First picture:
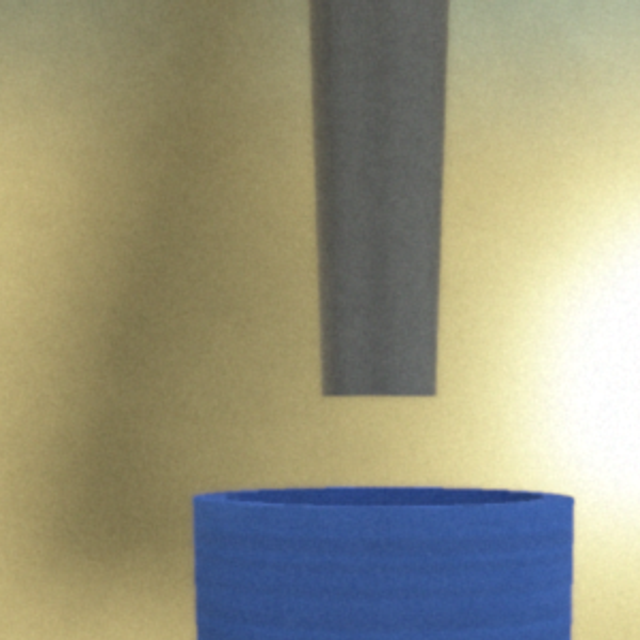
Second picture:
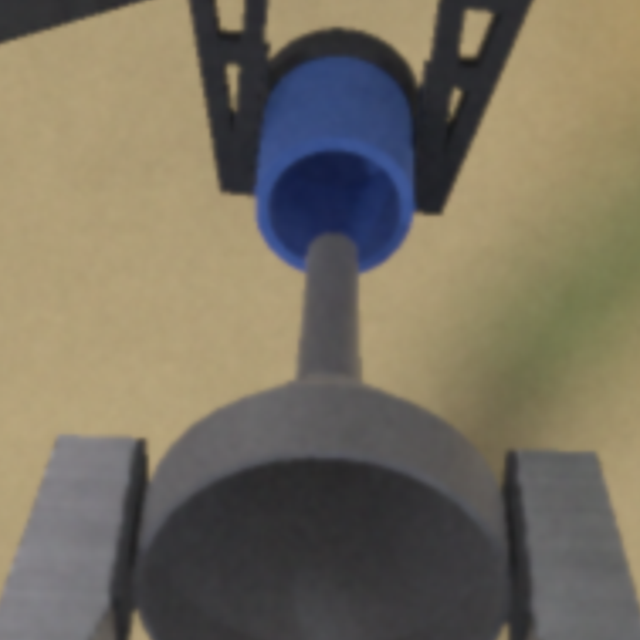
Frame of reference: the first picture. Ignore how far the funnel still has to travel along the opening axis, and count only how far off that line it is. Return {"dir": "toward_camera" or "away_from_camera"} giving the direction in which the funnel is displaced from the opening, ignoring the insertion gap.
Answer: {"dir": "away_from_camera"}
